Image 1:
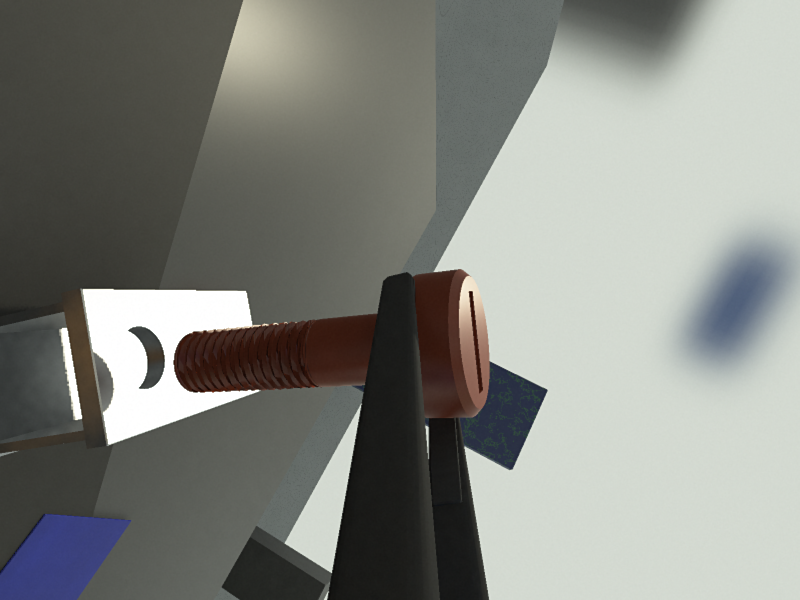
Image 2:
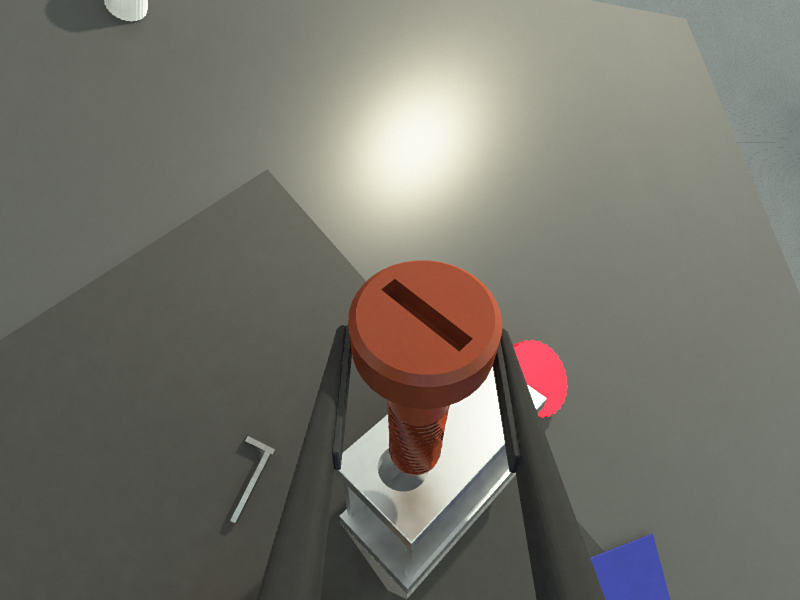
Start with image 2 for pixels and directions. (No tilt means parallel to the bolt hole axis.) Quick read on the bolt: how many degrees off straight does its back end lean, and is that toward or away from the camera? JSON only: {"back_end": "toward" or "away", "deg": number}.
{"back_end": "toward", "deg": 7.9}
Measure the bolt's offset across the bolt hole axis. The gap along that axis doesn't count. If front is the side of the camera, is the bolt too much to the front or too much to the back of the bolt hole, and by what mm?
Too much to the front, 2.0 mm.
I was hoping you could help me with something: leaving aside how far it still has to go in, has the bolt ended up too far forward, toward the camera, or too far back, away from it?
forward
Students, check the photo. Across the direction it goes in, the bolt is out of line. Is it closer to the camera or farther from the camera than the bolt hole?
Closer
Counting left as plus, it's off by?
-4.3 mm
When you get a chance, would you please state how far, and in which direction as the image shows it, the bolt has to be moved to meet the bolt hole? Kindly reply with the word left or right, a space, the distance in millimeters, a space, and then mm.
left 4.3 mm
